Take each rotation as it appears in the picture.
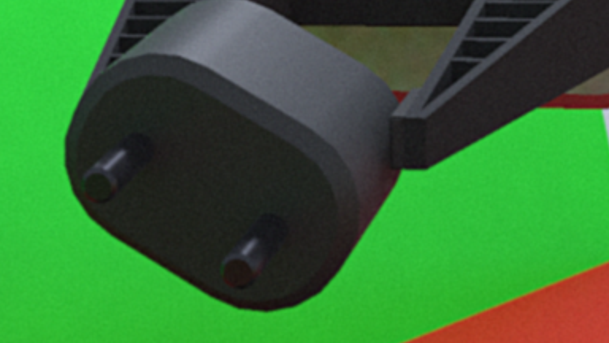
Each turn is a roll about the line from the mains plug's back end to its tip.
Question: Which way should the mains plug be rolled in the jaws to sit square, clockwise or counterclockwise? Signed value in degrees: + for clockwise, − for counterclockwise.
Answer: -31
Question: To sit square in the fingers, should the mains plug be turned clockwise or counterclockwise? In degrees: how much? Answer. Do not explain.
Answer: Counterclockwise, 31°
